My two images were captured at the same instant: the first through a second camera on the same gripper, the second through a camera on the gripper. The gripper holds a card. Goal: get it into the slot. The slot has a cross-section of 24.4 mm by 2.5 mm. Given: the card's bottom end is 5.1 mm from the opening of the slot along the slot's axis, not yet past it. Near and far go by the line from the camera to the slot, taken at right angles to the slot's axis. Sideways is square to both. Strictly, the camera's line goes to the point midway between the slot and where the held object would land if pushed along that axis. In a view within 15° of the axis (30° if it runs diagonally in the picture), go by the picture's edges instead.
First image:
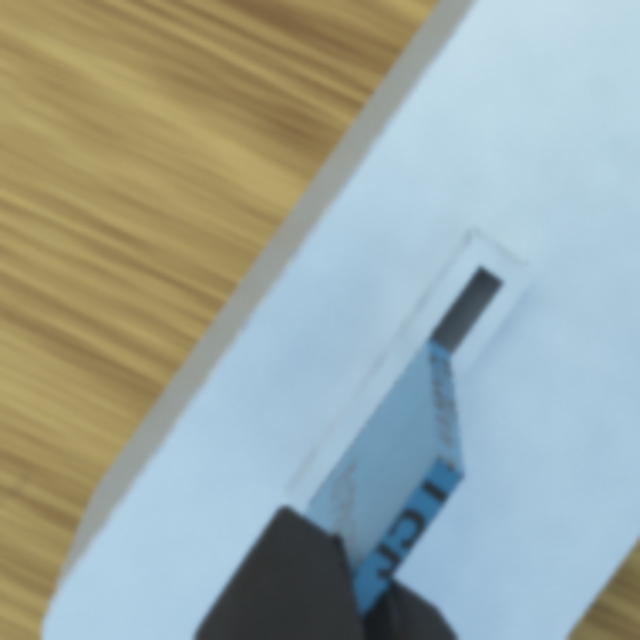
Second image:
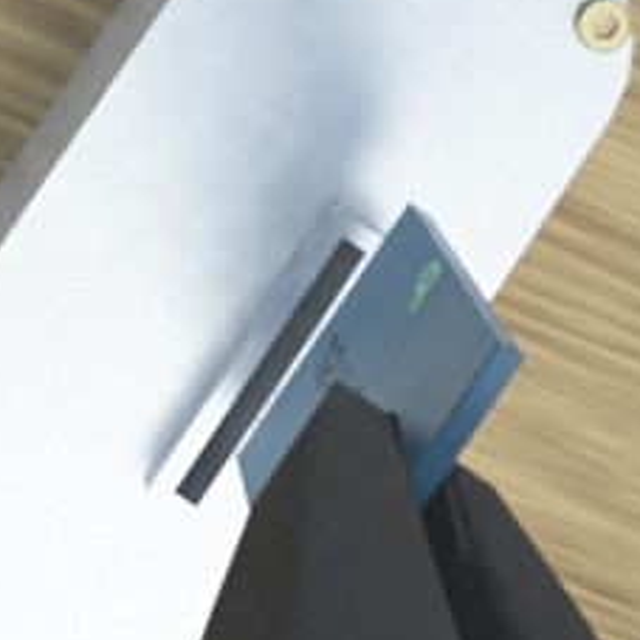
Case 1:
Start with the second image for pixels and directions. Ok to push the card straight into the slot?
Not yet. Tilt the card's tail end 3 degrees closer to the camera, pivoting on its leading end. Shift the card 6 mm left and 2 mm farther from the camera. Then guide it straight in.
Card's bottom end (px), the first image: (351, 467)
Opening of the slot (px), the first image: (406, 393)
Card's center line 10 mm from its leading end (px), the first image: (349, 508)
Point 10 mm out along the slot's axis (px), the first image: (408, 434)
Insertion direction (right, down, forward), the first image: [0.09, -0.04, 0.99]
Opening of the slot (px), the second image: (270, 372)
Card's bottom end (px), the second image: (332, 334)
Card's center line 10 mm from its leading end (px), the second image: (352, 381)
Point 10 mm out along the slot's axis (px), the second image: (284, 413)
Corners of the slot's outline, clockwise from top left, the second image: (343, 236), (368, 252), (197, 509), (171, 492)
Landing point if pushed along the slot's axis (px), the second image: (323, 315)
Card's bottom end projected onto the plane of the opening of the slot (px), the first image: (352, 445)
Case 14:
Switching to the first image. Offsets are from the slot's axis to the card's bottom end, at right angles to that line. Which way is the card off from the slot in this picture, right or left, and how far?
Left, 4 mm
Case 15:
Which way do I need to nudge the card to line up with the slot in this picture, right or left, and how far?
Right, 4 mm
